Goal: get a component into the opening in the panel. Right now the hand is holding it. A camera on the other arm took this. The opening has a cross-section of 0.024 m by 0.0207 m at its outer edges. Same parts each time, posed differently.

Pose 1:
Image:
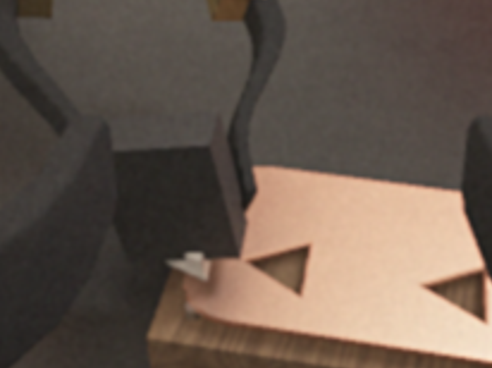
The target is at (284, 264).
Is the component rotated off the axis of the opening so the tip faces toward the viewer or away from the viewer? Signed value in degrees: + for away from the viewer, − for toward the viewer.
-1

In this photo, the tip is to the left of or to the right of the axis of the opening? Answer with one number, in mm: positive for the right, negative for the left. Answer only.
-29.7

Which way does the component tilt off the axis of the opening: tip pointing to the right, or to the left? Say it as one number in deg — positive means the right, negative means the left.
+11
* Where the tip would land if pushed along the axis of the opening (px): (194, 262)
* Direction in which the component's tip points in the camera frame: [0.15, 0.74, 0.65]

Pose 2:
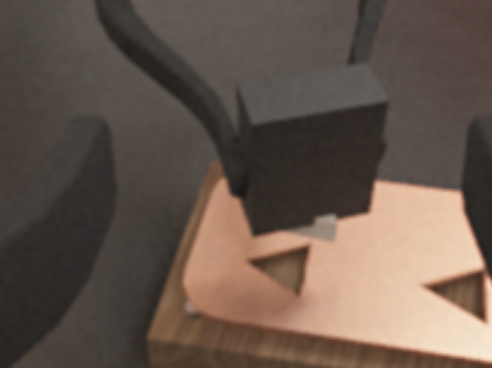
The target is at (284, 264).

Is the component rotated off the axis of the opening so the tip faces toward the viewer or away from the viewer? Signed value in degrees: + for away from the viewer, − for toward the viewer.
+6

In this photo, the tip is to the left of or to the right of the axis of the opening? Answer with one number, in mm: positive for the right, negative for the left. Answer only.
+4.9

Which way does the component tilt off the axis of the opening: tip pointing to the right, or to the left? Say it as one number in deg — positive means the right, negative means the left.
0
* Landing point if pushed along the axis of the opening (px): (299, 271)
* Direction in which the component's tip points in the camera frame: [-0.03, 0.67, 0.74]

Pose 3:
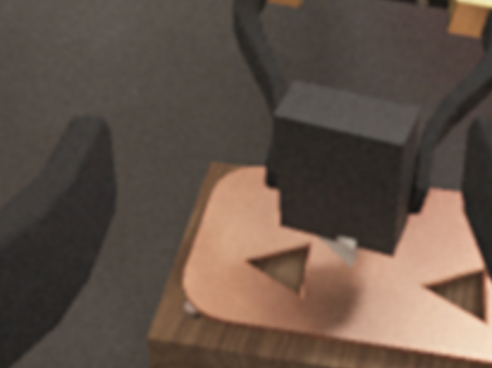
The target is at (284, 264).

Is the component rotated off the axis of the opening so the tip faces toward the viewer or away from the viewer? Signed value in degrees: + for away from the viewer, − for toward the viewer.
+3

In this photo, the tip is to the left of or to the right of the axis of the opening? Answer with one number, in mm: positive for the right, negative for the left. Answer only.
+18.1

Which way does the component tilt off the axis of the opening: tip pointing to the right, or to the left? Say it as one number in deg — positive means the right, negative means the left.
+4
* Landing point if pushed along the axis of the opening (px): (339, 269)
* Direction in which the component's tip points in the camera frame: [0.03, 0.71, 0.71]

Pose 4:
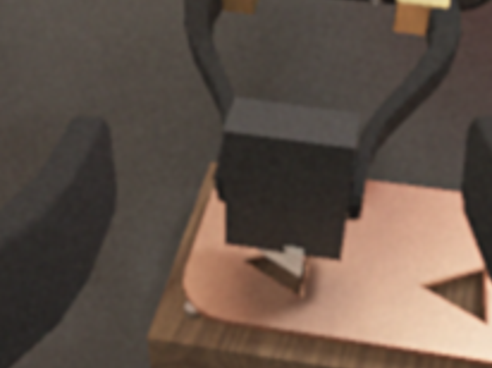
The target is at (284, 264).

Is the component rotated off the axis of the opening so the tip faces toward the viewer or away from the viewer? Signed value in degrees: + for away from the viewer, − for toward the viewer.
0

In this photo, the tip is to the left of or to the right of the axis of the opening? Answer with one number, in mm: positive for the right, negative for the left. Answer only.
0.0

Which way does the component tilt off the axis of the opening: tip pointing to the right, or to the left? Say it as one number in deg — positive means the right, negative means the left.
0
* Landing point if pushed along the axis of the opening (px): (284, 264)
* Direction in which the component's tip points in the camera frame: [-0.04, 0.74, 0.67]

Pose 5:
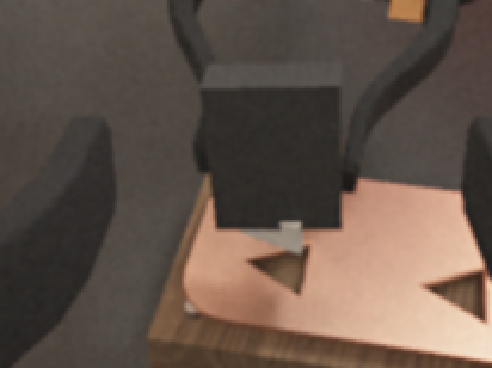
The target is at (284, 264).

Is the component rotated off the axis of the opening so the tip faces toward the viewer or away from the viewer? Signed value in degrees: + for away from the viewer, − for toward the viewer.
-10

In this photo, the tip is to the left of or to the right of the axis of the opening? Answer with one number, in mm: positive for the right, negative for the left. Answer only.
-1.4

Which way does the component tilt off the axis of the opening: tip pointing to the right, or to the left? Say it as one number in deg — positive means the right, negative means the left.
+6
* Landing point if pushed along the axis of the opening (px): (279, 286)
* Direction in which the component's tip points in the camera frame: [0.05, 0.85, 0.52]

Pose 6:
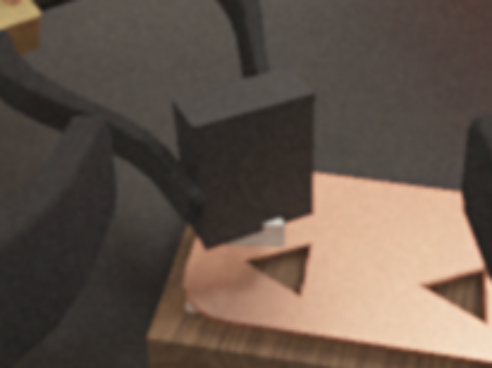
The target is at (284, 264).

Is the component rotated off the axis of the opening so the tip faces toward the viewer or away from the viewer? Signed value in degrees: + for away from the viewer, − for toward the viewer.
-3

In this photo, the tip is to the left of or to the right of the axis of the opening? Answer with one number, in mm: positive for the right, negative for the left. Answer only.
-11.3

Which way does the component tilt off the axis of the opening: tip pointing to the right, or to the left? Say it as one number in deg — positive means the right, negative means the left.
+3
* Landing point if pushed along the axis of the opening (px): (250, 260)
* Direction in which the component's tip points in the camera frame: [0.01, 0.78, 0.63]

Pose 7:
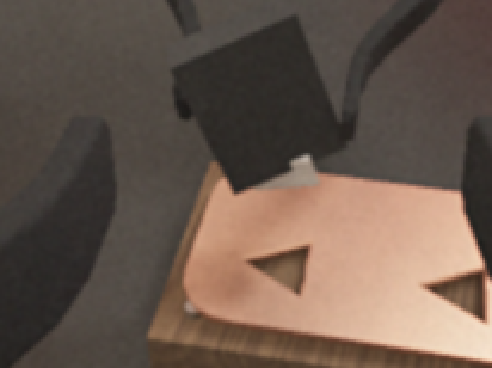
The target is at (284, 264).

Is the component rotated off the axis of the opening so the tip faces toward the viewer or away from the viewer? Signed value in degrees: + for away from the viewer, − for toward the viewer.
-5

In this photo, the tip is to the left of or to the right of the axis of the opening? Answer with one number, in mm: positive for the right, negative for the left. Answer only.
+1.1

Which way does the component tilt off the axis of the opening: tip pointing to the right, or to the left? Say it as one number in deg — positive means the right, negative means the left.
+23
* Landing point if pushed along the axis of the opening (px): (289, 250)
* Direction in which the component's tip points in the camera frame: [0.35, 0.75, 0.56]
